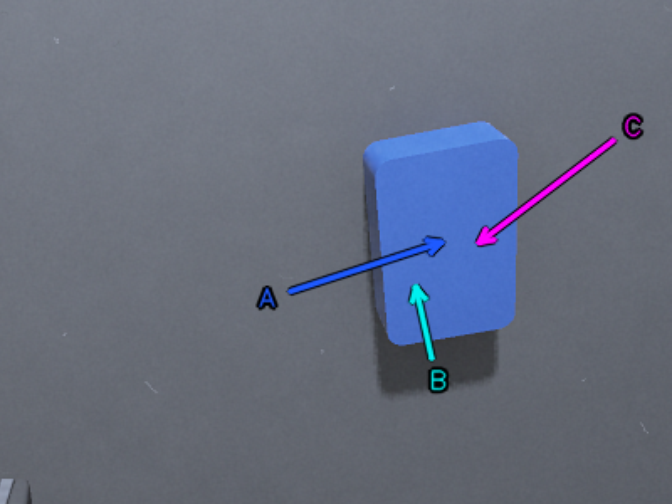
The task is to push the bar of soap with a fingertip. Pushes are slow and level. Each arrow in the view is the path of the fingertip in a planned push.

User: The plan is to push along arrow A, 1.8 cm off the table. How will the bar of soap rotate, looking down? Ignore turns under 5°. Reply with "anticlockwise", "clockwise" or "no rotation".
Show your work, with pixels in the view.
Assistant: The push goes from (290, 291) to (441, 242).
In the view, it goes mostly right.
The center of mass is at (440, 237). Projected to the push's height, it's at (444, 243).
The push's line passes through the center of mass.
Pushing right, through the center of mass, slides it with almost no turn.
Answer: no rotation
